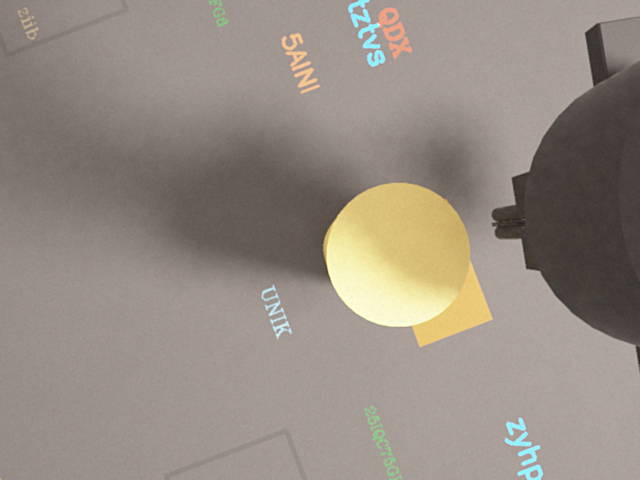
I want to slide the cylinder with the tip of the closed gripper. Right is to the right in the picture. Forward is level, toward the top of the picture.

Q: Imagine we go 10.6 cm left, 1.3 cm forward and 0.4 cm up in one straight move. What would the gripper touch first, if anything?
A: The cylinder
